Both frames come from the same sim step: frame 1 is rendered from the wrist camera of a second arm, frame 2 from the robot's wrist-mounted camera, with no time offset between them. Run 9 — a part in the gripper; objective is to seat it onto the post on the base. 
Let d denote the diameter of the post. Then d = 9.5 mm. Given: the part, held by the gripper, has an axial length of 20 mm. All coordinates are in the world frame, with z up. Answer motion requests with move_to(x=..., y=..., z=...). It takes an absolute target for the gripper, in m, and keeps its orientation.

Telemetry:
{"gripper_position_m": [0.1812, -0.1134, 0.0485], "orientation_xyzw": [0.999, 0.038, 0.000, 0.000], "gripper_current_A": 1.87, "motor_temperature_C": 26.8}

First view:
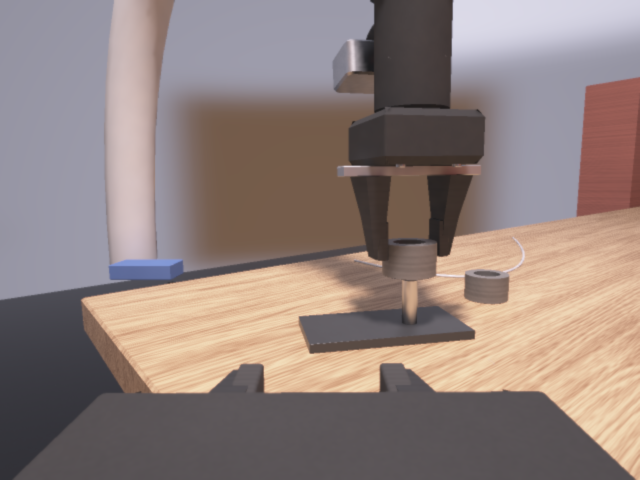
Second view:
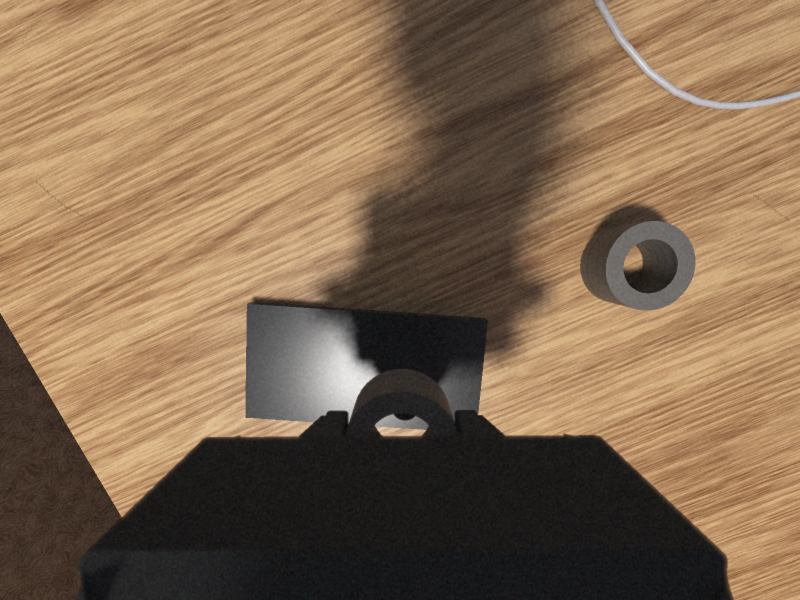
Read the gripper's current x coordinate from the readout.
0.1812 m
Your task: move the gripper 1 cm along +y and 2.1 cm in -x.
move_to(x=0.1602, y=-0.1034, z=0.0485)
